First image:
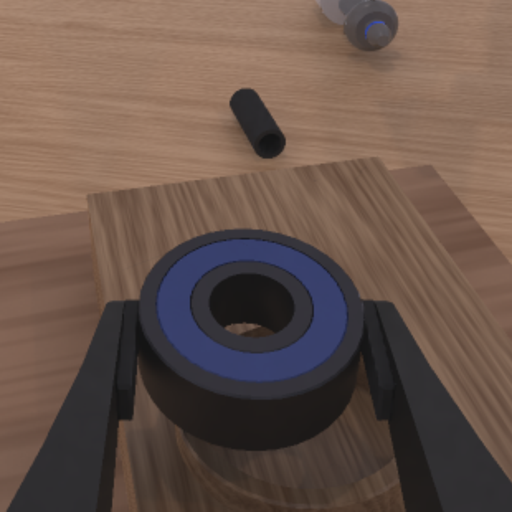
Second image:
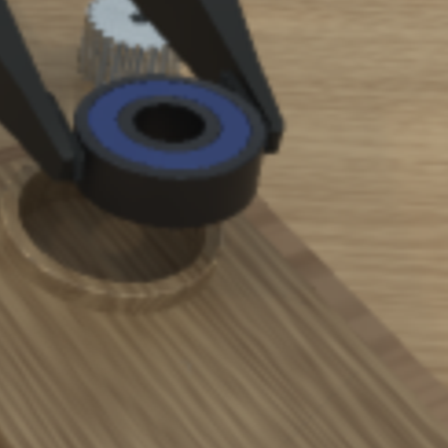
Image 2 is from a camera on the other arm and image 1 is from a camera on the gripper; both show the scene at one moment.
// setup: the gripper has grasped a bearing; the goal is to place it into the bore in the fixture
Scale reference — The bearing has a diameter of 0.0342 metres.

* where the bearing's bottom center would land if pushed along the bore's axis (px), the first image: [247, 400]
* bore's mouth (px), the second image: [111, 216]
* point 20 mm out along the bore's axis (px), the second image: [130, 133]
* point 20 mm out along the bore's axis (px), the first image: [303, 296]
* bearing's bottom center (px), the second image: [163, 172]
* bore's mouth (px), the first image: [302, 396]
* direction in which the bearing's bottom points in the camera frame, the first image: [-0.03, 0.87, 0.48]

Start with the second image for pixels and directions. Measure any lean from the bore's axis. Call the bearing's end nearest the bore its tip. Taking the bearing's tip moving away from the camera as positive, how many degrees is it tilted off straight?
-4°

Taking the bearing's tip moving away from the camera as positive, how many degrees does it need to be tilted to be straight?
4°
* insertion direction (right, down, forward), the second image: [-0.08, 0.79, 0.61]
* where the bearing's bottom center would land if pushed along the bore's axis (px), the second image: [154, 209]

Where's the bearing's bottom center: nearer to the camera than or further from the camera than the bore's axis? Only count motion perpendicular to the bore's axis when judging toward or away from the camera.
further

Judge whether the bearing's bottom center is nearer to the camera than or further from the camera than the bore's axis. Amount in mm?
further, 4.8 mm
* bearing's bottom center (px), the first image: [247, 354]
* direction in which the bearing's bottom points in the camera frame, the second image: [0.01, 0.84, 0.54]

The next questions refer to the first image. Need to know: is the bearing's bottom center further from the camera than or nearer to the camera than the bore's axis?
nearer

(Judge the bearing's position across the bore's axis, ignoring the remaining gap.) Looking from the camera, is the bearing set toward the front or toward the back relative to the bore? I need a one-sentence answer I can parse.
It is set toward the front.

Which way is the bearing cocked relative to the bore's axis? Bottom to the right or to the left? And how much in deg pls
left, 4 degrees

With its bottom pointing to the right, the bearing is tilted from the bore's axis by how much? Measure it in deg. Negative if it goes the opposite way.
-4
